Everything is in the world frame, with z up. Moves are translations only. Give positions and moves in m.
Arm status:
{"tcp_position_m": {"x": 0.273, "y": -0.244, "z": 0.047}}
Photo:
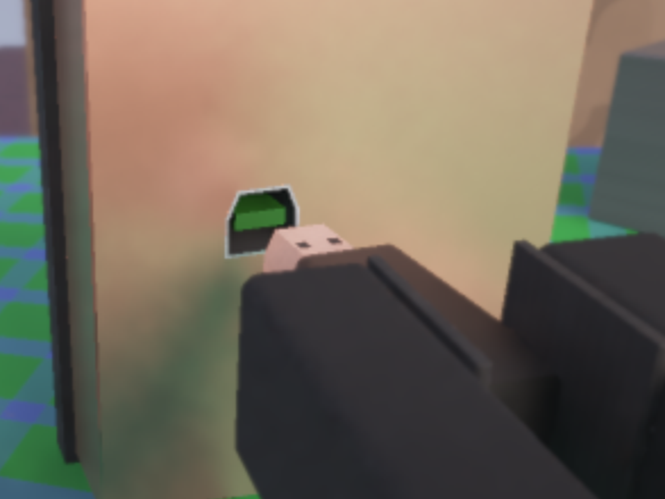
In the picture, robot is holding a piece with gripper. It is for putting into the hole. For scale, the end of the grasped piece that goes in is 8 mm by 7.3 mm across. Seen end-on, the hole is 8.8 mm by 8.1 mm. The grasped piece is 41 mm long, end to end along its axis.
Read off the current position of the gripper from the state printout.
{"x": 0.273, "y": -0.244, "z": 0.047}
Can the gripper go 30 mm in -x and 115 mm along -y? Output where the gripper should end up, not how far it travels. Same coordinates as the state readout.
{"x": 0.243, "y": -0.359, "z": 0.047}
